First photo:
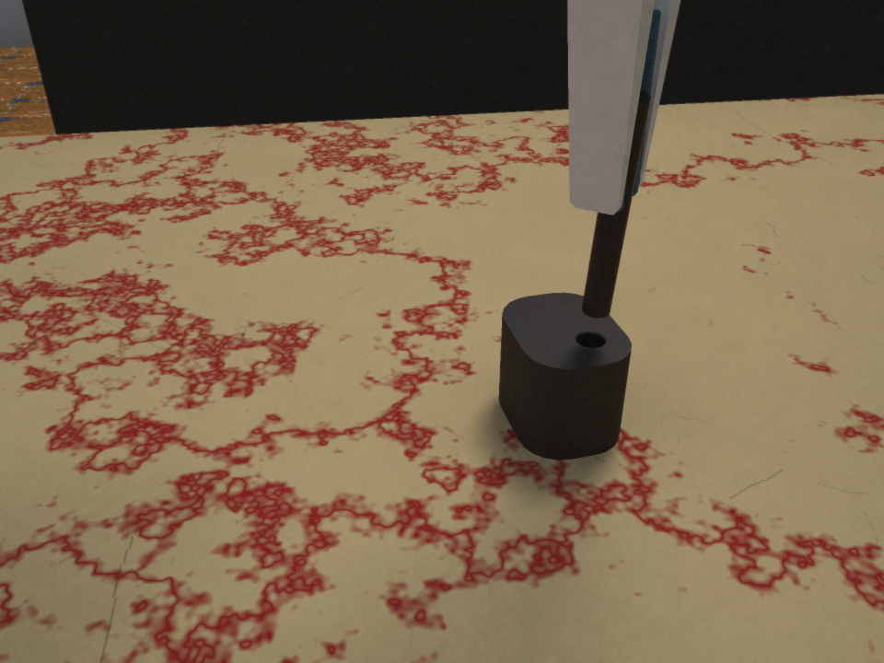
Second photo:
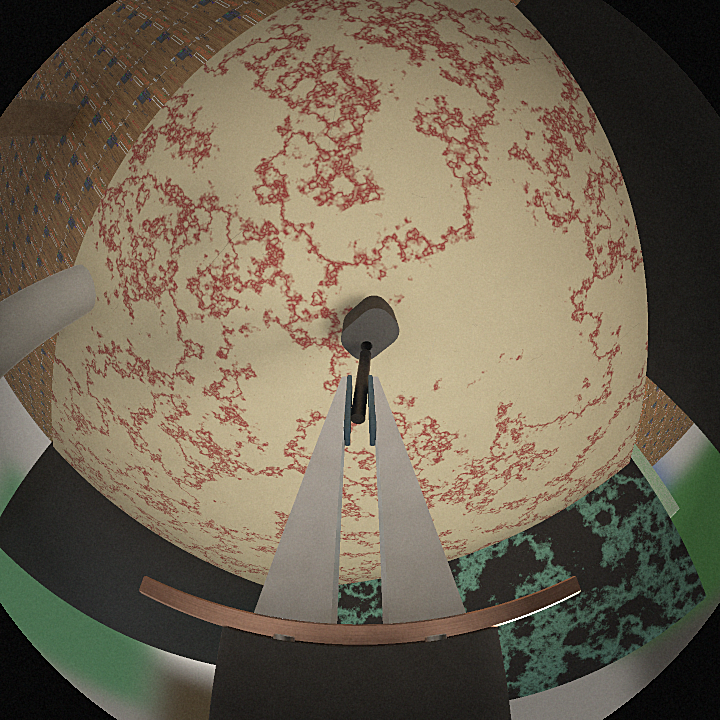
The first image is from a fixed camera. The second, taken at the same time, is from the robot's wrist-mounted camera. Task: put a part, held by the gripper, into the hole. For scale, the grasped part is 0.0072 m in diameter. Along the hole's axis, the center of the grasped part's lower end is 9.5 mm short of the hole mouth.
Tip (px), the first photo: x=595, y=309
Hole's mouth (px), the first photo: x=590, y=339
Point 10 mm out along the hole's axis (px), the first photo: x=594, y=306
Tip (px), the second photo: x=365, y=354
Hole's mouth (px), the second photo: x=366, y=346
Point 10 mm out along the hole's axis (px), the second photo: x=366, y=353
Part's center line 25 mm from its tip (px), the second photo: x=362, y=378
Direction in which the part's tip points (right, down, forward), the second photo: [0.08, -0.56, 0.82]
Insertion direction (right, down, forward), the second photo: [0.00, -0.50, 0.87]
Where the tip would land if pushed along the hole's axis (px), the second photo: x=365, y=347
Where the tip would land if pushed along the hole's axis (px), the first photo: x=592, y=341
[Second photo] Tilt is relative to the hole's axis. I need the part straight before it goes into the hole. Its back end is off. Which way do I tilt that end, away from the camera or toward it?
Toward the camera.
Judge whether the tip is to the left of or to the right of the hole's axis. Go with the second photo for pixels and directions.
Left
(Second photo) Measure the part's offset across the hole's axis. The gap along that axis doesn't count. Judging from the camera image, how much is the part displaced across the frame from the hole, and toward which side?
1 mm toward the left
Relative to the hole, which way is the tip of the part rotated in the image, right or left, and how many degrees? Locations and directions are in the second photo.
Right, 5.0 degrees
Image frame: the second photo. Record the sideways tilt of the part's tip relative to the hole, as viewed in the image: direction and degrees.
Right, 5.0°
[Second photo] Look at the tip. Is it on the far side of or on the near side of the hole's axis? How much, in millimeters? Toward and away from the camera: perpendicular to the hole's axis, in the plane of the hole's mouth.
1 mm to the far side
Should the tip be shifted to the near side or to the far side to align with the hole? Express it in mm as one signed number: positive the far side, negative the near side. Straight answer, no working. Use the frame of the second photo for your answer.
-1
